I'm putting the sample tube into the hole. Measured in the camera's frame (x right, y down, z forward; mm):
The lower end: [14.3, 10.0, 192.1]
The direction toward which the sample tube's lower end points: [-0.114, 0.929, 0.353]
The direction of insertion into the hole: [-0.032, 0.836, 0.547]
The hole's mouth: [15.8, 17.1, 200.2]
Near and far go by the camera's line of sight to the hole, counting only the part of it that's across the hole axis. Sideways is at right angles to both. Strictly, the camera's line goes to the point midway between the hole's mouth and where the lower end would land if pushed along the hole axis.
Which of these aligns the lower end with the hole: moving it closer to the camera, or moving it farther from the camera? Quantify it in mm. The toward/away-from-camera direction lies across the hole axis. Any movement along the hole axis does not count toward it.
Farther, 3.1 mm

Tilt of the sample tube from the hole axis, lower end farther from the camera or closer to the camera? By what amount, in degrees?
Closer, 13°

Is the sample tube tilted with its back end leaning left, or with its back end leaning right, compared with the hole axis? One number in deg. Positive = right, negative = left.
3

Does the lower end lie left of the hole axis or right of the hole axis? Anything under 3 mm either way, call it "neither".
neither
